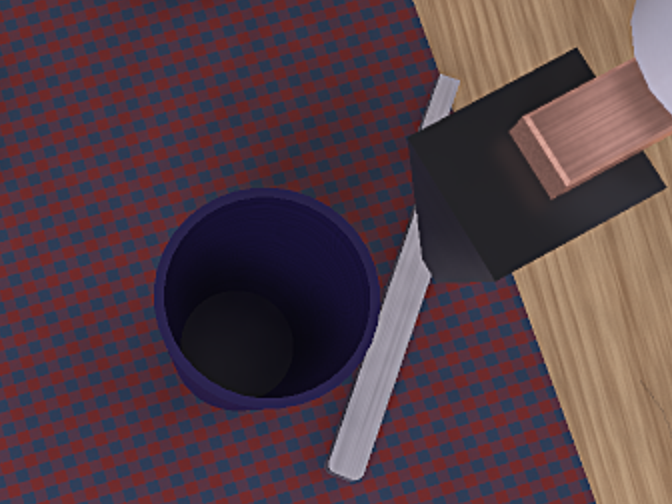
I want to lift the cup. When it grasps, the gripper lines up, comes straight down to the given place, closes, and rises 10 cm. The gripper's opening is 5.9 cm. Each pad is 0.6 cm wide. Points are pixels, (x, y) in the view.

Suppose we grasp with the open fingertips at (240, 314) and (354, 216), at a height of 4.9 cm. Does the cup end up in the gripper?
Yes.
